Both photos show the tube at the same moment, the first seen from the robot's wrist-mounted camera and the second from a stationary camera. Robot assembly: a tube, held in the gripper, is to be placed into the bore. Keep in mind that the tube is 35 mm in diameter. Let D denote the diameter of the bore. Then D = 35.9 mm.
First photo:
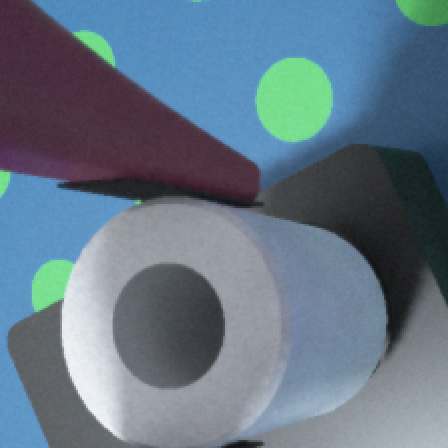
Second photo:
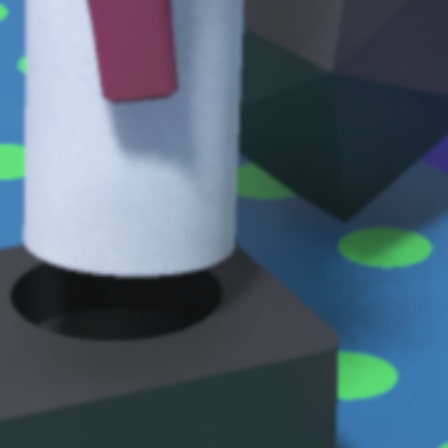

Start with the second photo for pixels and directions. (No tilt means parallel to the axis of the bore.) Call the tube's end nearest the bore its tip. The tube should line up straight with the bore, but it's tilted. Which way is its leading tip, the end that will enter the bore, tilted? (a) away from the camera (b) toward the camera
b
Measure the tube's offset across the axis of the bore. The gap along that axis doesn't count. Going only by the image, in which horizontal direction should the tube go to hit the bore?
Leftward
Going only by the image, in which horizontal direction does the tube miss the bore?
Rightward
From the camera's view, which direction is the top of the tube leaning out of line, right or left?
Right
